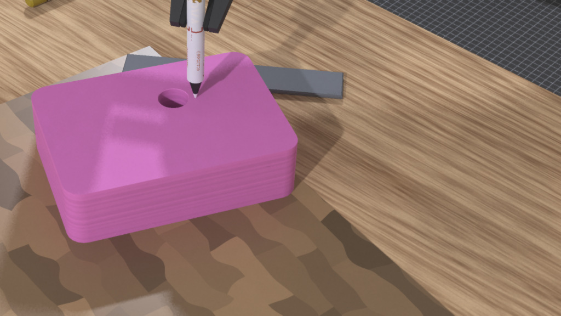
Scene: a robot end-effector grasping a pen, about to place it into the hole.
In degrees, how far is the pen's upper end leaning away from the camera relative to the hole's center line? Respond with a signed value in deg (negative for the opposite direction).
0.0
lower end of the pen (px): (195, 97)
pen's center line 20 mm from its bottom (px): (195, 59)
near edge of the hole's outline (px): (173, 107)
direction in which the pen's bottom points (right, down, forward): [-0.05, 0.75, 0.66]
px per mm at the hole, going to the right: 2.4
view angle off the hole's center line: 51.5°
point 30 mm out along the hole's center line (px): (172, 40)
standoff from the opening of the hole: 0.2 mm
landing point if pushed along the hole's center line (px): (195, 97)
